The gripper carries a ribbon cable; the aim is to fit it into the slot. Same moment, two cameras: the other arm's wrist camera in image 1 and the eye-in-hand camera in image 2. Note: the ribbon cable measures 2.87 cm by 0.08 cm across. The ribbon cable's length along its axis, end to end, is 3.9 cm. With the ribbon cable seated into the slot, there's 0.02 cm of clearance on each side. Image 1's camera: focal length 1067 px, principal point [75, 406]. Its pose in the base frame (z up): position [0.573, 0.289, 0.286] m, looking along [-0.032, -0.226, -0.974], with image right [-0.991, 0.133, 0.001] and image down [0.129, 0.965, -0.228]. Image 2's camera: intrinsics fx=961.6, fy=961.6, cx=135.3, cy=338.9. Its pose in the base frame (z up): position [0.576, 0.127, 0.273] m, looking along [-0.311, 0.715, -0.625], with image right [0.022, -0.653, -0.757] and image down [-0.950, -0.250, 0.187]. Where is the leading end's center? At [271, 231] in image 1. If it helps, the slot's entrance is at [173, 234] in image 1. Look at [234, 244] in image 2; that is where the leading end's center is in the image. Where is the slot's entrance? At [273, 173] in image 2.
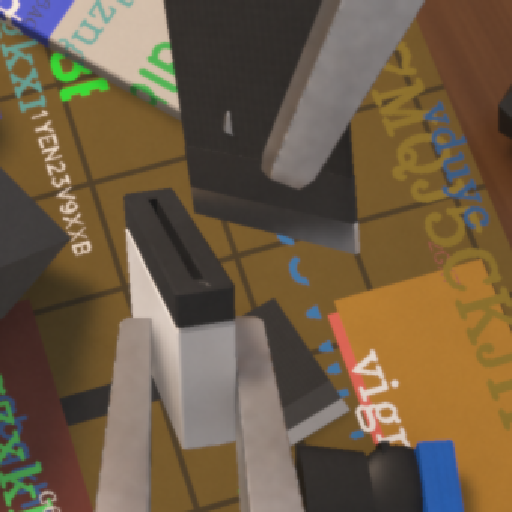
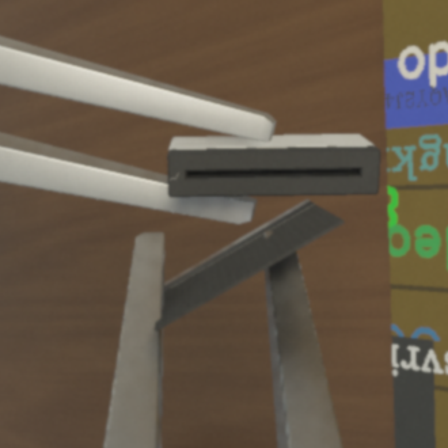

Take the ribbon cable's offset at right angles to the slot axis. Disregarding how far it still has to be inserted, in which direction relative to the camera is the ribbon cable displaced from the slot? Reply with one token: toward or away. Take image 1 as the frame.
toward
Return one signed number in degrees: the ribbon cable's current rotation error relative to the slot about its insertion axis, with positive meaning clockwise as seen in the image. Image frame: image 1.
-30
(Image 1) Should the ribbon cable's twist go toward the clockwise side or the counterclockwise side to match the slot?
clockwise
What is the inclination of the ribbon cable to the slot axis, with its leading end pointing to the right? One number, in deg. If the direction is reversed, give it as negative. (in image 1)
6
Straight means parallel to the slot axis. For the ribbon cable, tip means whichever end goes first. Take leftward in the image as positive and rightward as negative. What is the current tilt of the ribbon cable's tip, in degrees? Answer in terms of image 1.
-6°
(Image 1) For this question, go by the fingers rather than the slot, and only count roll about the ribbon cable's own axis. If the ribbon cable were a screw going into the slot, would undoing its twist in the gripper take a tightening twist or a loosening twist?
It would take a tightening twist of 30 degrees.
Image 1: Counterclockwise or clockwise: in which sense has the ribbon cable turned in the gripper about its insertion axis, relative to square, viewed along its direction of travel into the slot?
Counterclockwise
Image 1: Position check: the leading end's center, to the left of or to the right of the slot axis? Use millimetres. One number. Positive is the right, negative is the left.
13.0
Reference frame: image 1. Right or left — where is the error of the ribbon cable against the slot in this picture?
Right
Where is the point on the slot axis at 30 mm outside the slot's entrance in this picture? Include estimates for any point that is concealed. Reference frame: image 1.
[162, 5]
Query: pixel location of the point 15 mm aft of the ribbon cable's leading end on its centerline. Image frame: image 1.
[258, 121]
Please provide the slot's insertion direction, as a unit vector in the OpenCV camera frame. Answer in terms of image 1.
[0.09, 0.84, 0.53]
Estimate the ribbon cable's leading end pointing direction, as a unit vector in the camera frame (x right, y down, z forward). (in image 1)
[0.20, 0.83, 0.51]
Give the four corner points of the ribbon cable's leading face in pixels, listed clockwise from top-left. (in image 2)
[163, 283], [304, 200], [307, 204], [166, 286]
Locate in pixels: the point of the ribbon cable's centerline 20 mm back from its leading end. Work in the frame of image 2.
[240, 259]
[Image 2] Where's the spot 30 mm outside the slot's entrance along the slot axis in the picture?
[286, 205]
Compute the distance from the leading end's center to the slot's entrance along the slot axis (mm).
1.2
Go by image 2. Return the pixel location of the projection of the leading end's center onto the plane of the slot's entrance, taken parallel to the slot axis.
[234, 242]
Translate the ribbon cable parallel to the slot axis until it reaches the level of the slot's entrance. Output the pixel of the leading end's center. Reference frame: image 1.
[271, 239]
